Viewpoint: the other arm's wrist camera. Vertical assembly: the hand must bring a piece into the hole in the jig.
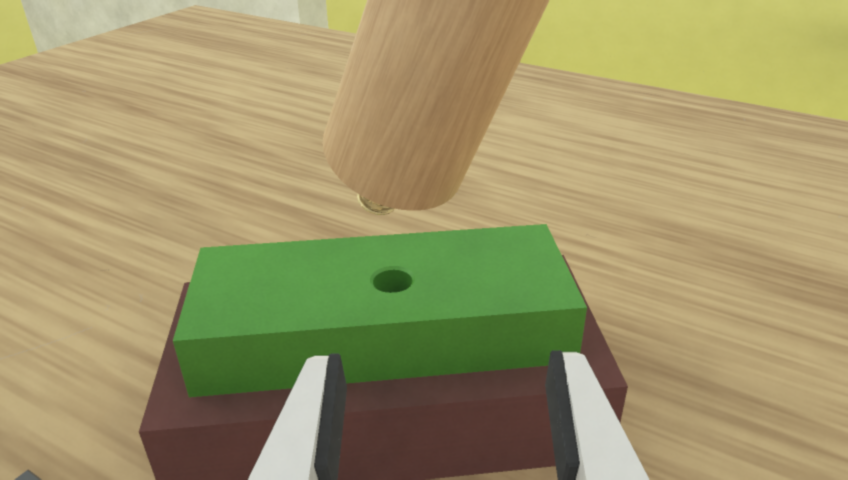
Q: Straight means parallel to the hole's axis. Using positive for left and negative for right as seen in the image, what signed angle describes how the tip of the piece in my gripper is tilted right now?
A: 18°

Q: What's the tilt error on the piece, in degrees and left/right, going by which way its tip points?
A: 18° left

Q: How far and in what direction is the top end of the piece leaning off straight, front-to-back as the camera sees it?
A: 17° toward the camera

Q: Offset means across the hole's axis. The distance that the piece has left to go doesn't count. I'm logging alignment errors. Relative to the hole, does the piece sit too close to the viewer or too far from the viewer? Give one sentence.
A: It sits too close to the viewer.

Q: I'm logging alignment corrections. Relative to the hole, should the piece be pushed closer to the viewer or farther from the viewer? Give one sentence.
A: It should be pushed farther from the viewer.

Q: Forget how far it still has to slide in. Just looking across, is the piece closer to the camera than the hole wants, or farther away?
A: closer

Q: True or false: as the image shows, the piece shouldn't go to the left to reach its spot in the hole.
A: True
